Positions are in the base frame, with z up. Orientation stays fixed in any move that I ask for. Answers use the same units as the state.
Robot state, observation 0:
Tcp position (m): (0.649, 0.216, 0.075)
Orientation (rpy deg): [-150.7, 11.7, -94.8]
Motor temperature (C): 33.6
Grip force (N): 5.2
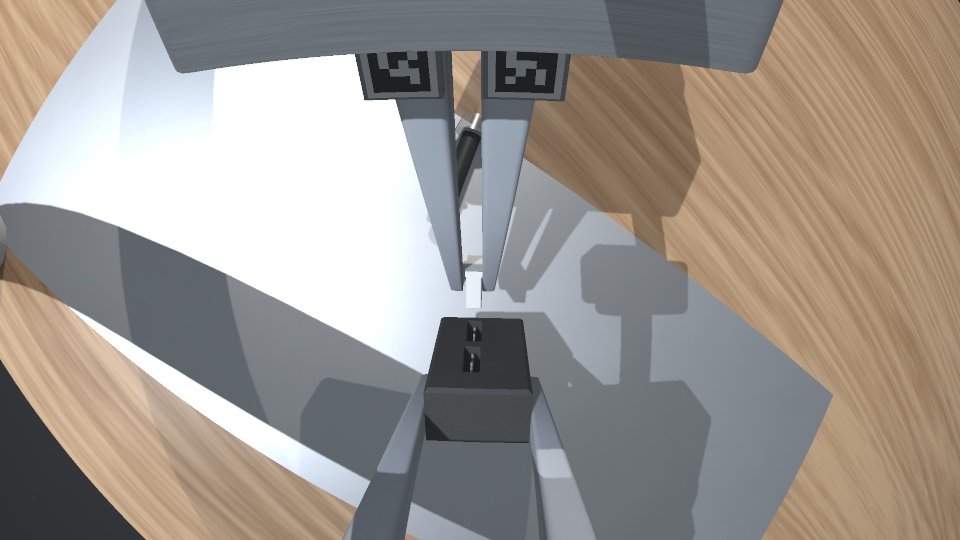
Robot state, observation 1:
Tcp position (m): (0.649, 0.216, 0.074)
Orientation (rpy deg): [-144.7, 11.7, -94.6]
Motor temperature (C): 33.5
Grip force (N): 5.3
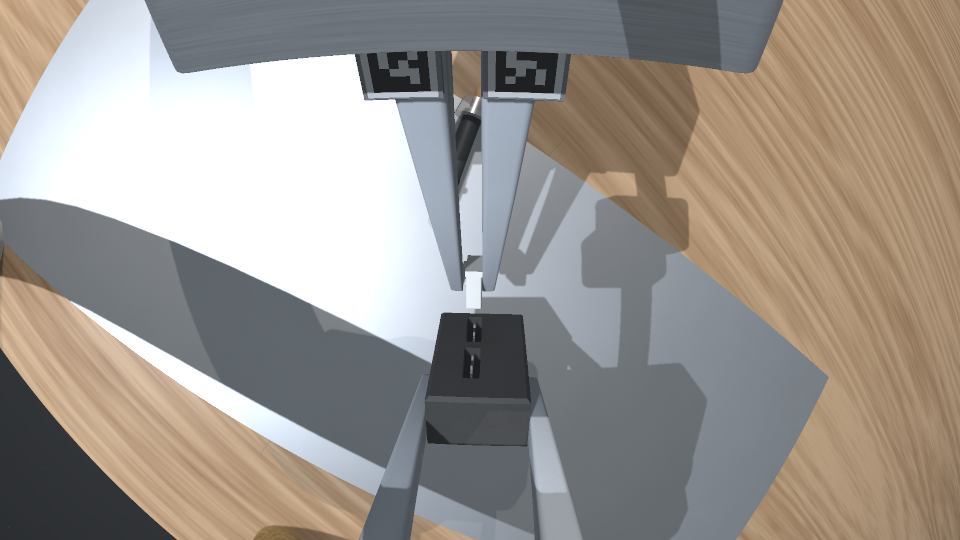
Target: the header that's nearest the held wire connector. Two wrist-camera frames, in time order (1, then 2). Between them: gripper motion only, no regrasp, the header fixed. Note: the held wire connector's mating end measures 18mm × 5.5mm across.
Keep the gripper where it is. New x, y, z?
(0.649, 0.216, 0.074)

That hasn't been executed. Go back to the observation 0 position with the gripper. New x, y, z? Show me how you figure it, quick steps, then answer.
Now at (0.649, 0.216, 0.074)
Move by (0.000, 0.000, 0.001)
x: 0.649 + 0.000 = 0.649
y: 0.216 + 0.000 = 0.216
z: 0.074 + 0.001 = 0.075
Answer: (0.649, 0.216, 0.075)
